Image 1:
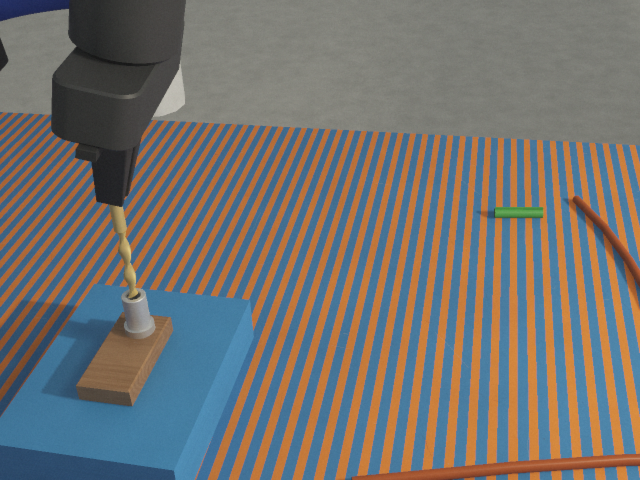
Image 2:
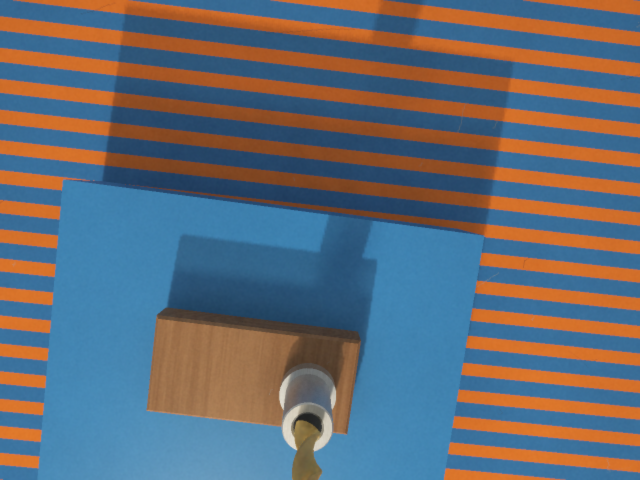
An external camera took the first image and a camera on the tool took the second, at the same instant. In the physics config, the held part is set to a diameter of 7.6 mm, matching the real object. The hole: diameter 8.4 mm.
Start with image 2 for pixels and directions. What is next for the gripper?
It's lined up and straight, so slide it straight in.
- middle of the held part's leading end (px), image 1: (133, 294)
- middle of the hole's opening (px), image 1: (133, 295)
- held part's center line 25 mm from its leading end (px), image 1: (126, 262)
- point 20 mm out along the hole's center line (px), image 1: (128, 269)
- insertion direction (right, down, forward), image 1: [0.04, 0.83, 0.56]
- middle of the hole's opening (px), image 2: (307, 428)
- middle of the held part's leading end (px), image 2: (307, 428)
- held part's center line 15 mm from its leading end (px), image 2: (307, 456)
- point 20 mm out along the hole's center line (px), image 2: (307, 465)
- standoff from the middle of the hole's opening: 0.2 mm
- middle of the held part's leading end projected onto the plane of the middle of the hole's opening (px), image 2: (307, 428)
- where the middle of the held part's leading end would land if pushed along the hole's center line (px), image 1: (133, 295)
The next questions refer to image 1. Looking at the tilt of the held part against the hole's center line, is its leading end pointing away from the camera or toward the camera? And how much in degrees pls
0°
